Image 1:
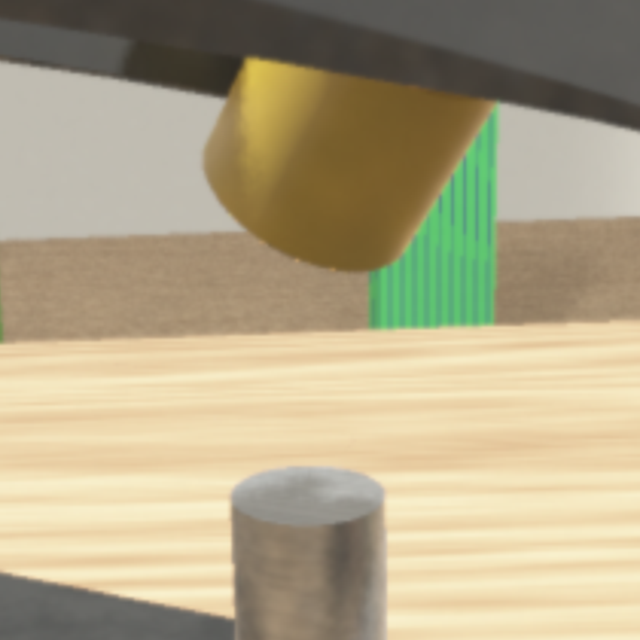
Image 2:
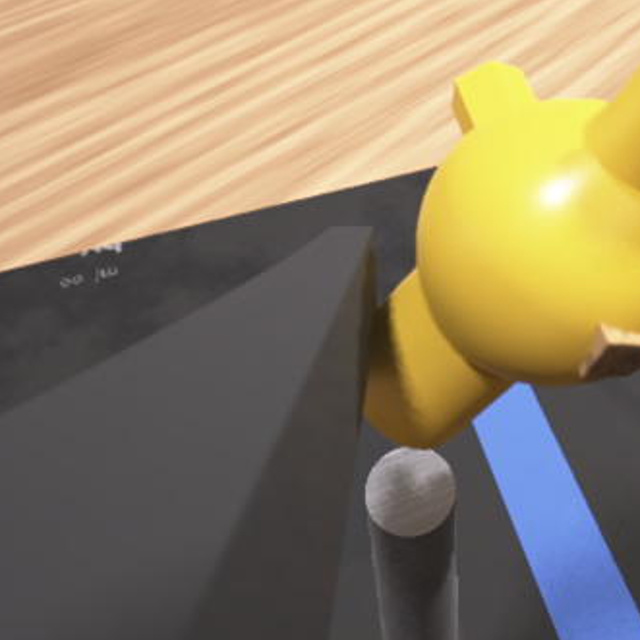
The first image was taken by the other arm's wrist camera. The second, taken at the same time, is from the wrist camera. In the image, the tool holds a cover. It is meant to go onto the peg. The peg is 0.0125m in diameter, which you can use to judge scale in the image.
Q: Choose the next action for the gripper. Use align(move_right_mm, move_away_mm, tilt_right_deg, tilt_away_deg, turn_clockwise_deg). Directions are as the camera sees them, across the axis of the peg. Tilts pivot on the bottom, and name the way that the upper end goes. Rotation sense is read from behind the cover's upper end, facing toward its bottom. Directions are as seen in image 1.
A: align(-0.3, 0.0, -25, 25, 0)
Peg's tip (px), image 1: (307, 494)
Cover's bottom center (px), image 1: (305, 196)
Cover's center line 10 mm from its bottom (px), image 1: (363, 90)
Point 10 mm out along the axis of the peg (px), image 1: (305, 375)
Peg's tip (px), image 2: (410, 489)
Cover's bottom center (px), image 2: (405, 381)
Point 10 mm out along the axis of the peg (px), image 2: (407, 448)
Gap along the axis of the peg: 24 mm
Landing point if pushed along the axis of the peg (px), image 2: (412, 488)
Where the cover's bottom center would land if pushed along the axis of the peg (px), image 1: (311, 494)
